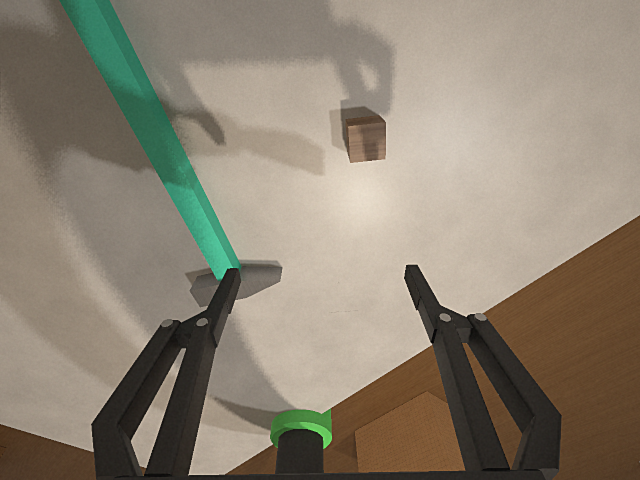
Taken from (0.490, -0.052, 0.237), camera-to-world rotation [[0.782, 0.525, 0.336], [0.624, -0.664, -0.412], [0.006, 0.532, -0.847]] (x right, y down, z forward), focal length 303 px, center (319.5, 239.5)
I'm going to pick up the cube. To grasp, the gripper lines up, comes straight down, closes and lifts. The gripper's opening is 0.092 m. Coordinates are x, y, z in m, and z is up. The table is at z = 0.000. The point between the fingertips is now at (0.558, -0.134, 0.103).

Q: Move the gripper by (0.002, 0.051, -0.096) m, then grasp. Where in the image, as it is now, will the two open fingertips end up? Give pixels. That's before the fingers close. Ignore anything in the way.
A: (303, 155) and (425, 152)

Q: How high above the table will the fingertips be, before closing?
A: 0.008 m

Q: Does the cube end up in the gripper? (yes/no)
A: yes
